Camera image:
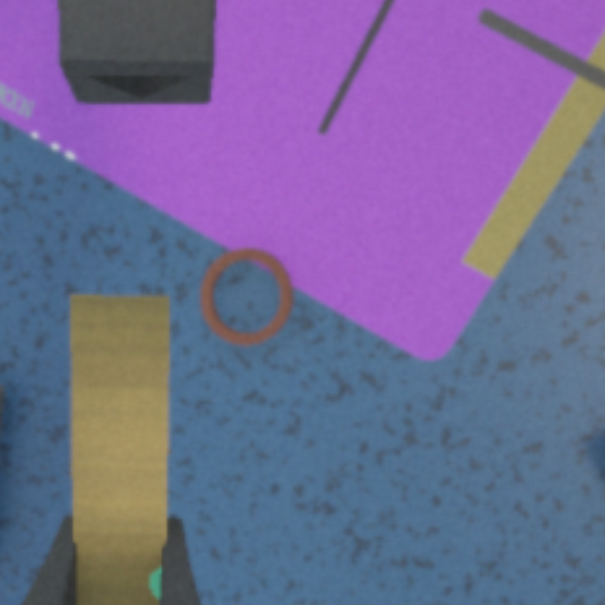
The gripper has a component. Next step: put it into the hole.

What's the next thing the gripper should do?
Move the component 2.1 mm right and 5.6 mm to the far side. Then push it straight in.

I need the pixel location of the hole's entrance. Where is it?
[139, 84]

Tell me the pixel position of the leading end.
[122, 296]

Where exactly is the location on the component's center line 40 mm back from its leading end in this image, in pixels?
[121, 599]

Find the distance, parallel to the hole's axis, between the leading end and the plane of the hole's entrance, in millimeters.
25.9 mm

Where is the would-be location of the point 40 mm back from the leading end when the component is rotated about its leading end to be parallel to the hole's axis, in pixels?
[121, 599]

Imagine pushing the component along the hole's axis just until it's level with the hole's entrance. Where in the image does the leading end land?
[122, 71]
